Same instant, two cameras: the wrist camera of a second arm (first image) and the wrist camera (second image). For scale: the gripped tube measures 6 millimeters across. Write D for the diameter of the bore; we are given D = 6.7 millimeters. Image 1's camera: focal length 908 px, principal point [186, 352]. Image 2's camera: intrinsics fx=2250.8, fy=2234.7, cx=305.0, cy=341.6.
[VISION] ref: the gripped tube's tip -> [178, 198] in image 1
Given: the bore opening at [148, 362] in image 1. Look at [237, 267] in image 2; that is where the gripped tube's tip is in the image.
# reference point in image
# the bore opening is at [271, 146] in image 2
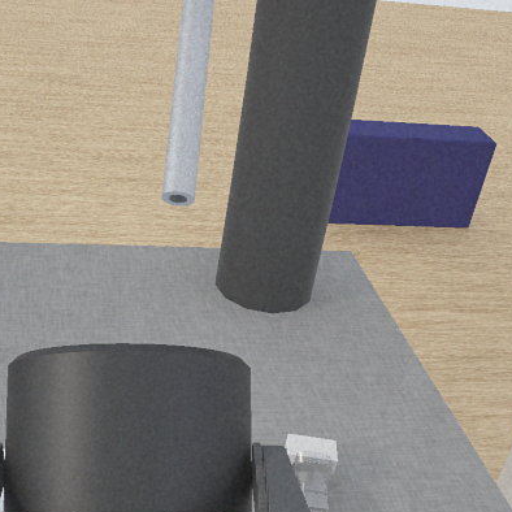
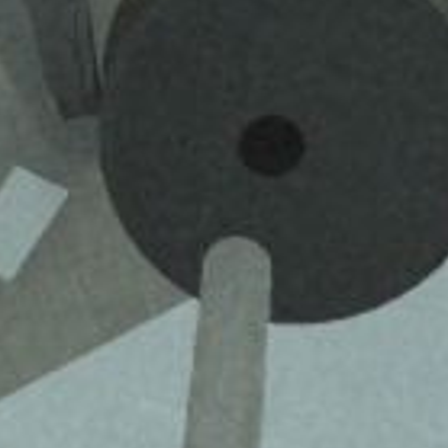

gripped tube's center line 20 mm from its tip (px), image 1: [188, 99]
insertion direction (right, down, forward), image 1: [0.00, 0.99, -0.16]
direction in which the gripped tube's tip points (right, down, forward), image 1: [-0.09, 0.96, -0.27]
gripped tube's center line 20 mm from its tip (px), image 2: [228, 374]
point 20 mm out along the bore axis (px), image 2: [283, 203]
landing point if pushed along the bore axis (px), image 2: [225, 174]
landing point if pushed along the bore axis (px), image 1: [177, 364]

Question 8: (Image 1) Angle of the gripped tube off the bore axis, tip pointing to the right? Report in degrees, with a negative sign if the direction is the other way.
-5

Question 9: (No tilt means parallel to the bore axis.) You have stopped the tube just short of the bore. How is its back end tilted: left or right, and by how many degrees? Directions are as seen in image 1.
Right, 5°

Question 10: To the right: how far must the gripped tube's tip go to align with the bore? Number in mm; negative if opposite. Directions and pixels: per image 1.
-5.1

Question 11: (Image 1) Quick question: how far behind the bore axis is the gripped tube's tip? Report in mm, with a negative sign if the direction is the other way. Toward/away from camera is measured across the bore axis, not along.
2.1

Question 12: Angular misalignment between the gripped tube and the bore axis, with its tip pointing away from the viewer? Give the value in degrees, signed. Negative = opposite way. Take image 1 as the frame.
-6
